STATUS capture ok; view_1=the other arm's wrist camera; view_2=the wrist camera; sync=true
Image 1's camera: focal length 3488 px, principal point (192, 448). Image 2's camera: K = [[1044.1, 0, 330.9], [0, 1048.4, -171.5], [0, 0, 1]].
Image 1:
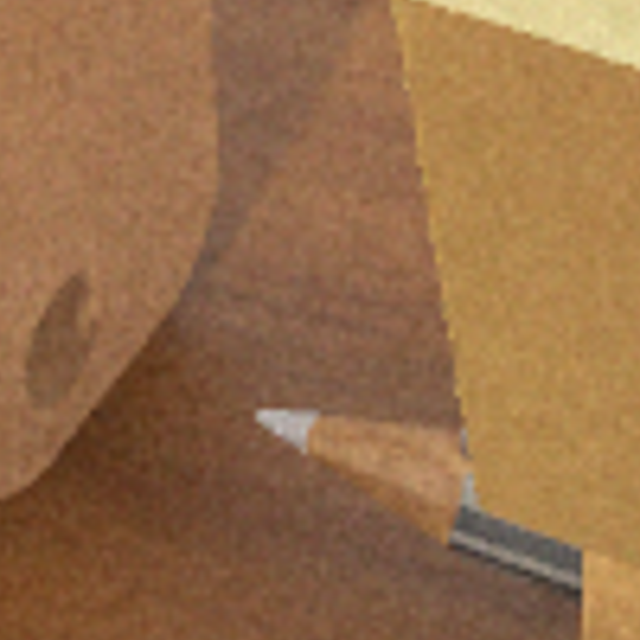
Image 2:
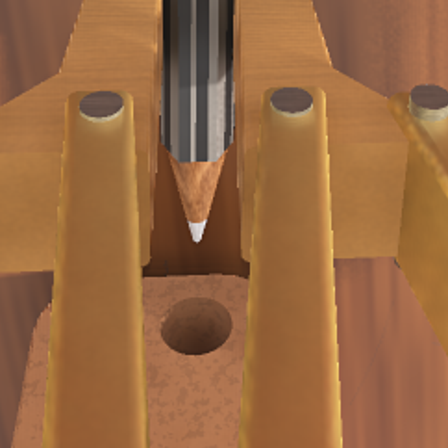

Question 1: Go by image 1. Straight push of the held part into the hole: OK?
Yes. It's lined up and straight, so slide it straight in.
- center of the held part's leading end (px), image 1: (260, 414)
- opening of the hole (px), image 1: (63, 342)
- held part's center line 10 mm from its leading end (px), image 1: (376, 457)
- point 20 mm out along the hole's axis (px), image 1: (288, 424)
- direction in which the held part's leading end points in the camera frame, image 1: [-0.87, -0.33, 0.36]
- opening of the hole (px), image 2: (196, 325)
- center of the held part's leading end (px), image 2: (196, 239)
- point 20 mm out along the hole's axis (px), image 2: (197, 227)
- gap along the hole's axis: 18 mm
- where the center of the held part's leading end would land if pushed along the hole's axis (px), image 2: (196, 325)
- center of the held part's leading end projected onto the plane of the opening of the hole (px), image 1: (63, 342)
